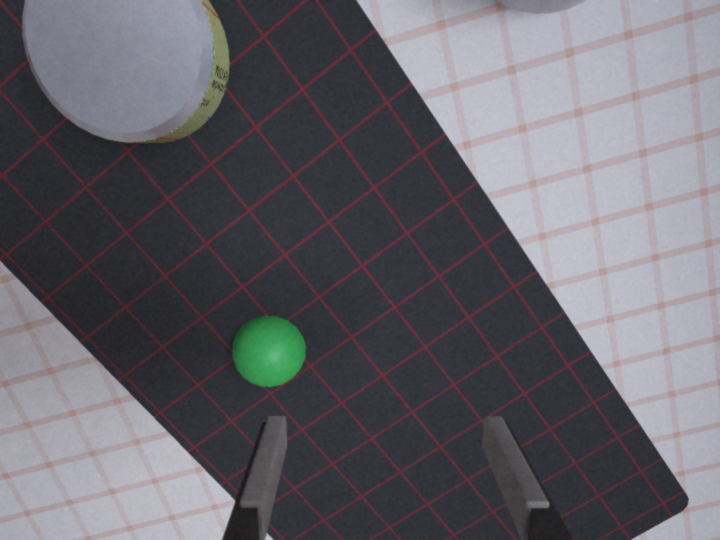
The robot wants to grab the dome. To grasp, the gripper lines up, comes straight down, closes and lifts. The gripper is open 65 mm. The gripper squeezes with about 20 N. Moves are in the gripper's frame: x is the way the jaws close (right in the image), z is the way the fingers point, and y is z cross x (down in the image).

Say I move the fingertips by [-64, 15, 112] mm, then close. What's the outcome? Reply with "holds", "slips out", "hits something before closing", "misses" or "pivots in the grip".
slips out

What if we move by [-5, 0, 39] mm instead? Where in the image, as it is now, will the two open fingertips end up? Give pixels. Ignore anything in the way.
[288, 374] and [445, 375]

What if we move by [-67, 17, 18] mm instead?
[117, 442] and [289, 442]
